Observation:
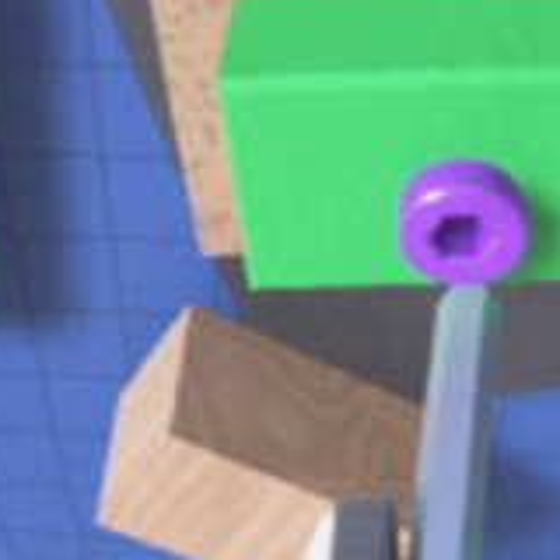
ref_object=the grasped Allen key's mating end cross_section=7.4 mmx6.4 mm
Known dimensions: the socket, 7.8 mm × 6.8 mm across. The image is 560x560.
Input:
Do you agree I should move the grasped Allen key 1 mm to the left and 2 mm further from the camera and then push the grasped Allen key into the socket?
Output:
Not yet. That move goes the wrong way. Tilt the grasped Allen key's back end 6° to the right, pivoting on its tip. Shift the grasped Allen key 1 mm to the left and 2 mm nearer to the camera. Then slide it straight in.
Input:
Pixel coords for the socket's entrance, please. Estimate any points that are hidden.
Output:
[462, 240]
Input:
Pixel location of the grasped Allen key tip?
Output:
[470, 302]
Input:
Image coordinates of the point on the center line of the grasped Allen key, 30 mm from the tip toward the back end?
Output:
[448, 507]
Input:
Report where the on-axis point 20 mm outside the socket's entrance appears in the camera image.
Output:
[465, 360]
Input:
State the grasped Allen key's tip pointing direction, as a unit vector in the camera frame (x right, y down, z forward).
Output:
[0.05, -0.76, 0.65]
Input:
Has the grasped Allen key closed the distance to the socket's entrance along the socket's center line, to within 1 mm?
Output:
no
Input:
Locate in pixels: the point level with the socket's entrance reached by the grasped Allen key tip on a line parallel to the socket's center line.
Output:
[468, 254]
